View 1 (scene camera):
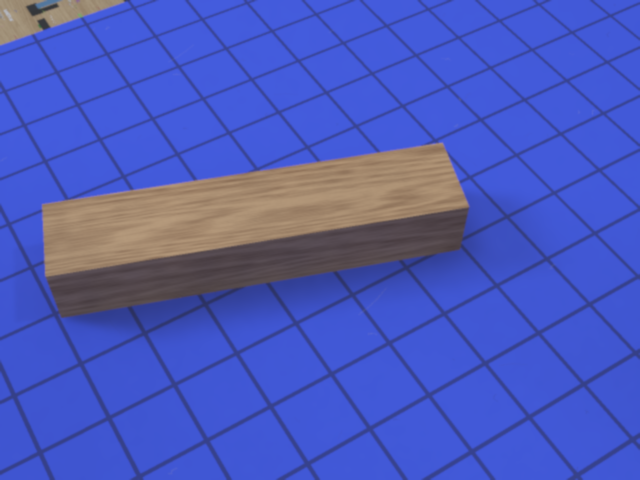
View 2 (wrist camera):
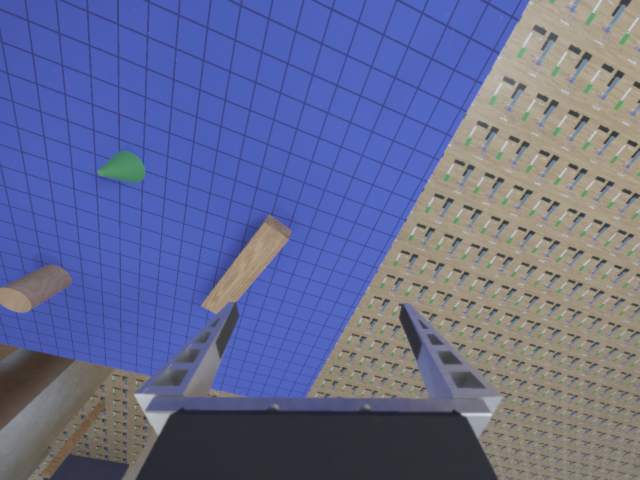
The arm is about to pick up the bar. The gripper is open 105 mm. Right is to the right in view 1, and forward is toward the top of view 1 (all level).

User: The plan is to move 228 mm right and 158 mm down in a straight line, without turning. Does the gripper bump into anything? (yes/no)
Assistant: no
